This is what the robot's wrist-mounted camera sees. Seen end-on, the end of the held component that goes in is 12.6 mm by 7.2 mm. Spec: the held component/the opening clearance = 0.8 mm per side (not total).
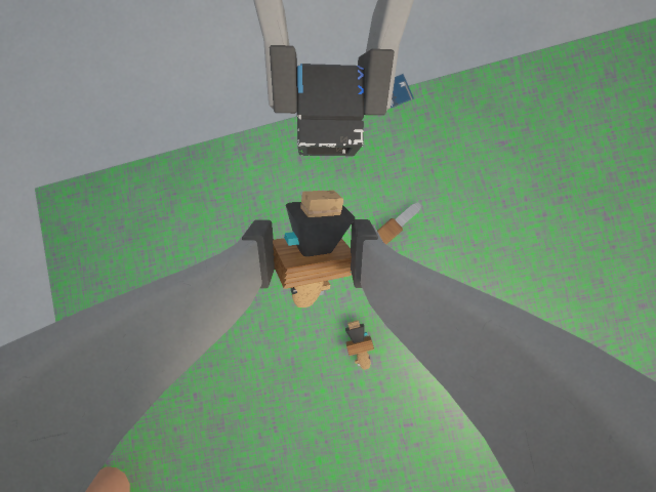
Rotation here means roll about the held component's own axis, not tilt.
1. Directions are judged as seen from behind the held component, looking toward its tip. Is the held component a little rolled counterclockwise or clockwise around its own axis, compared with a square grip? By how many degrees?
clockwise, 25°

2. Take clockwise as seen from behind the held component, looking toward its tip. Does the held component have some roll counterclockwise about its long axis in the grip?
no

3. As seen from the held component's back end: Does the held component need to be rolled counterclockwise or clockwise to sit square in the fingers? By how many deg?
counterclockwise, 25°

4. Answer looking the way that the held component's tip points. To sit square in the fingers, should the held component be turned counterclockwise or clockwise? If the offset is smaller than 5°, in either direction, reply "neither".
counterclockwise
